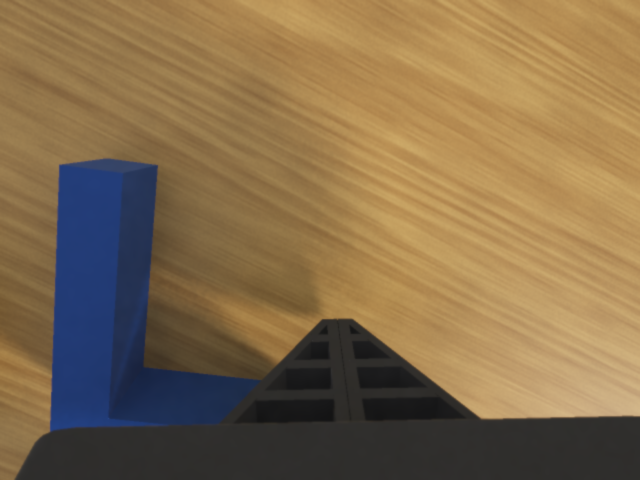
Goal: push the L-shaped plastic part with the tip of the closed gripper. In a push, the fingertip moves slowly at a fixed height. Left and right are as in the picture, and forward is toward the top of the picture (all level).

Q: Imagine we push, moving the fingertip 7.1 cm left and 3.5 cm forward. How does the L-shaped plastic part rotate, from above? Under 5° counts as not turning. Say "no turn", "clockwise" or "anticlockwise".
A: anticlockwise

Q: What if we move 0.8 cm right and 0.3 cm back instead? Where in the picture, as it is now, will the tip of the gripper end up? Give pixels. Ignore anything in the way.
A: (363, 342)

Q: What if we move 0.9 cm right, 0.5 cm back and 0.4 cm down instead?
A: (364, 343)
